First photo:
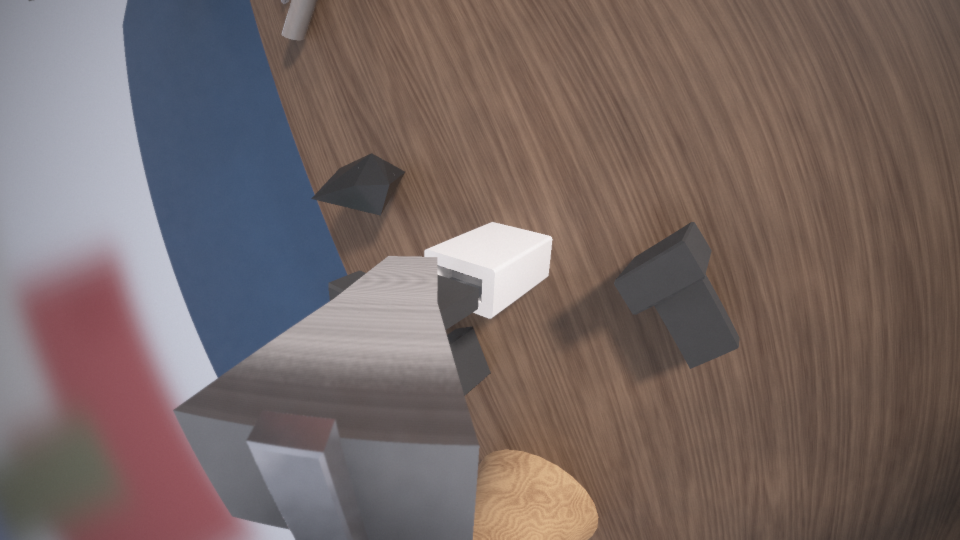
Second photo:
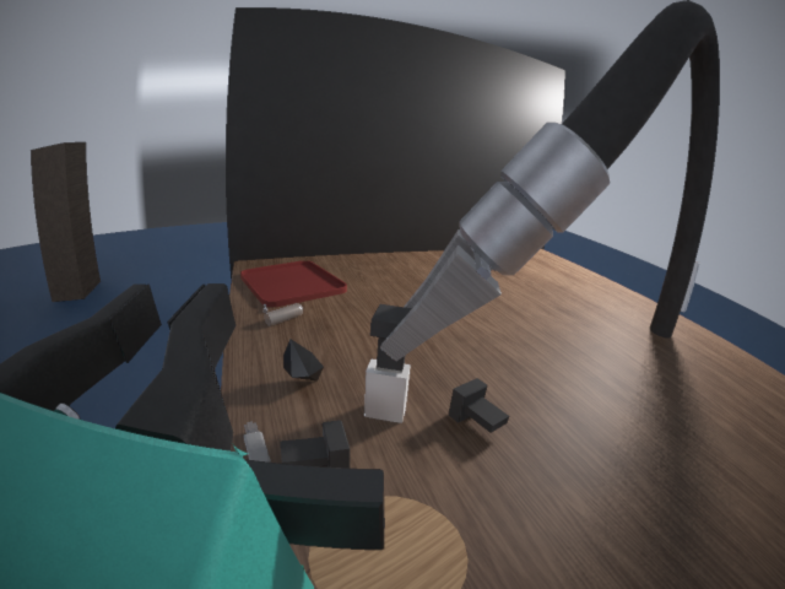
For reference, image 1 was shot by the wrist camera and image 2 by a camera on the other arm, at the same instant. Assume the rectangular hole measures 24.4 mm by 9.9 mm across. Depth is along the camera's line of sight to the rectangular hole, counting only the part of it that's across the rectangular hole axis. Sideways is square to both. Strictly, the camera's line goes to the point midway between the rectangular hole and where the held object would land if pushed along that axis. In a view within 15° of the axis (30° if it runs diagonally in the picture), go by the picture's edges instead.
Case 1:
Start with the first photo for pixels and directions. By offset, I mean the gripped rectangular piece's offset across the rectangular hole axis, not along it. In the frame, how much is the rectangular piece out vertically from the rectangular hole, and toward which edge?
2 mm, toward the bottom edge

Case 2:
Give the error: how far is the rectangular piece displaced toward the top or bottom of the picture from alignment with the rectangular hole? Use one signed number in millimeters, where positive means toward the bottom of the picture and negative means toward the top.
+2 mm

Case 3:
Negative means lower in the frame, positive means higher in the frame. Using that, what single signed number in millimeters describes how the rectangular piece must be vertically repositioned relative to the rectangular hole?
+2 mm
